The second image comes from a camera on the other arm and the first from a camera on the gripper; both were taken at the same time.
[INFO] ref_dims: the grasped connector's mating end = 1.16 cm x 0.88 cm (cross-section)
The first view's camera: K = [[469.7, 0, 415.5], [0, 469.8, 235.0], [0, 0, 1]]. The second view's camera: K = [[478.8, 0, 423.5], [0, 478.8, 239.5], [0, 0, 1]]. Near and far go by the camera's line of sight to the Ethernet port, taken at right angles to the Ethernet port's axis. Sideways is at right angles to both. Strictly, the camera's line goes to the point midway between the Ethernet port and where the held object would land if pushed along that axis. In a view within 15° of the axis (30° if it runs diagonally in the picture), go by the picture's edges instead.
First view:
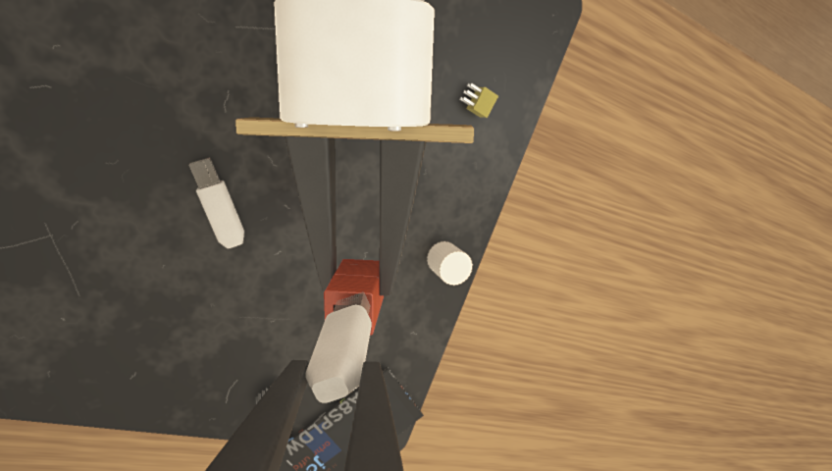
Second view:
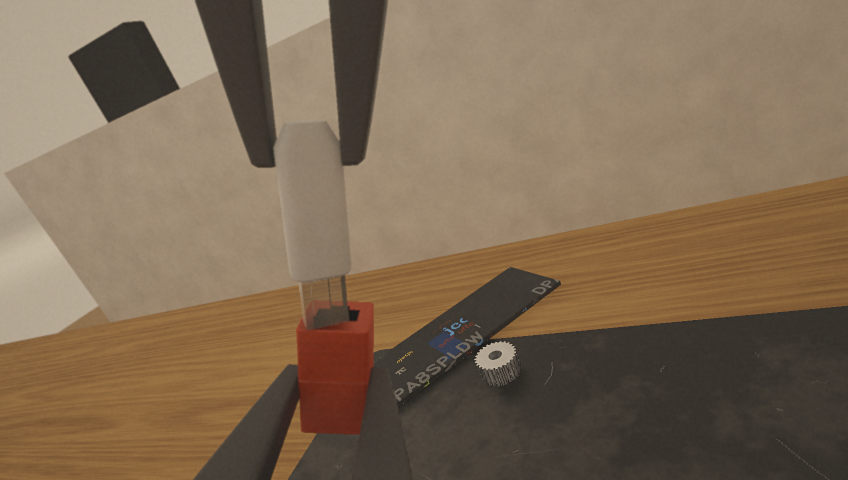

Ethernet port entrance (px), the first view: (348, 313)
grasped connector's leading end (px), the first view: (353, 303)
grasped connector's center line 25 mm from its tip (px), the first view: (344, 336)
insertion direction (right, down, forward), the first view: [0.07, -0.33, 0.94]
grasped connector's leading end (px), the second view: (325, 321)
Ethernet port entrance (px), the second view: (337, 314)
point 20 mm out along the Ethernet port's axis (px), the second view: (336, 249)
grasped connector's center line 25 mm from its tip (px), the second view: (317, 236)
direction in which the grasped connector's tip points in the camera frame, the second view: [0.03, 0.95, 0.32]
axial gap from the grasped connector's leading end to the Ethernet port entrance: 1 mm
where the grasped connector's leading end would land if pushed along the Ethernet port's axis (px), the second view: (326, 323)
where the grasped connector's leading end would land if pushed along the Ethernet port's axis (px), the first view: (354, 302)

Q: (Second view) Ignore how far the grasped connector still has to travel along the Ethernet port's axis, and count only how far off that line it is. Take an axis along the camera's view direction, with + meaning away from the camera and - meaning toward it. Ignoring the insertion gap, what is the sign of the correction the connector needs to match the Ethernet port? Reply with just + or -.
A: +

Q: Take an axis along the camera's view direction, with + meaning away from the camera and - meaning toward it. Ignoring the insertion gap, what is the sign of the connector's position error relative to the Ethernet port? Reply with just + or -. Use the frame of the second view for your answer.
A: -

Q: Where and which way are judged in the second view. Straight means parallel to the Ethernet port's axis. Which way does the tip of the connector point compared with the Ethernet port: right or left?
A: Right

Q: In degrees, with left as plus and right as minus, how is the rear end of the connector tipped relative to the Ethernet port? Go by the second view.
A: +4.0°

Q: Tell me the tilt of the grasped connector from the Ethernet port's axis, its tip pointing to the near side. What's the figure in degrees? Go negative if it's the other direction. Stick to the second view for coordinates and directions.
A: +0.1

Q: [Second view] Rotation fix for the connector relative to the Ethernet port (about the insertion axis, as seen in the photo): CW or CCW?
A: CW

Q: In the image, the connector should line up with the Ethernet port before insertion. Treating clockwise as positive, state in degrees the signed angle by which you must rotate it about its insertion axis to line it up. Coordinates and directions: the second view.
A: +22.4°

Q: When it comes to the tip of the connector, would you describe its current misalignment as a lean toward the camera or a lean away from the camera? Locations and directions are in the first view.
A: Away

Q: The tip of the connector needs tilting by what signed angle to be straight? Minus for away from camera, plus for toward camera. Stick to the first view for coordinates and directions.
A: +2.1°
